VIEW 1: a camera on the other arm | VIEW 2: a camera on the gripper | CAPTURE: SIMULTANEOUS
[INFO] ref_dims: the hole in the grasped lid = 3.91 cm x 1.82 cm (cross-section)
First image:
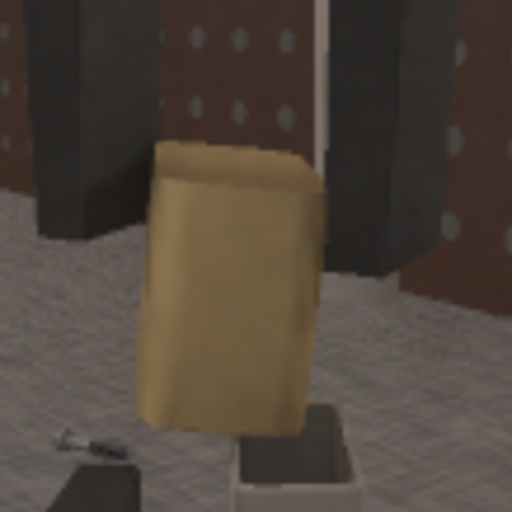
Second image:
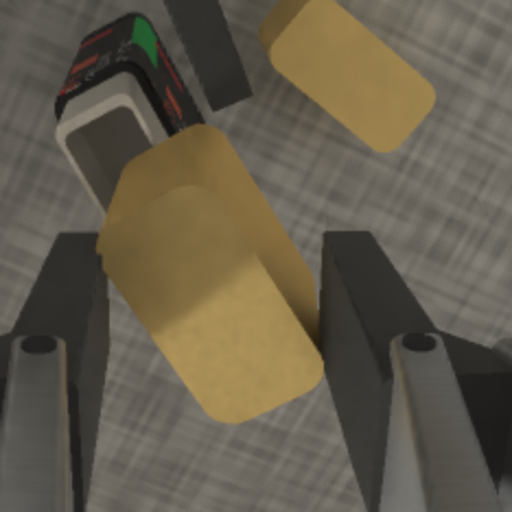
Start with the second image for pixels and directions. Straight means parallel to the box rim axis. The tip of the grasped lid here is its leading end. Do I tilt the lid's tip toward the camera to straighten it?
No.
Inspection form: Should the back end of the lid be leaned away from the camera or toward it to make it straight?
The back end should be leaned 2° toward the camera.
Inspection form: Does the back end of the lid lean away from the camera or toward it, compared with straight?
The back end leans 2° away from the camera.
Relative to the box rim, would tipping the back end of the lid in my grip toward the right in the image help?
Yes
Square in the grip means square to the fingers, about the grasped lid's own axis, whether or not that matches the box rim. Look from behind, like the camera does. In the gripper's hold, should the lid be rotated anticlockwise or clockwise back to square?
It should be rotated clockwise by 32 degrees.
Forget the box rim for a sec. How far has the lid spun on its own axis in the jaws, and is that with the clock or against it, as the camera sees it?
32 degrees against the clock
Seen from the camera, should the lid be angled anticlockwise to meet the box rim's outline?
No
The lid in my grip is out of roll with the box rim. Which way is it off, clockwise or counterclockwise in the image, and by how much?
Counterclockwise, by 4°.
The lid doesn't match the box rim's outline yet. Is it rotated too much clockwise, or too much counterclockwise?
It's rotated too much counterclockwise.
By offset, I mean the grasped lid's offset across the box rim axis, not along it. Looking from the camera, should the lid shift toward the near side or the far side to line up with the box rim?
Near side
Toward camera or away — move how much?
8 mm toward the camera.
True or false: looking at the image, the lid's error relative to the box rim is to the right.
True
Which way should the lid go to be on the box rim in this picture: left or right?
left
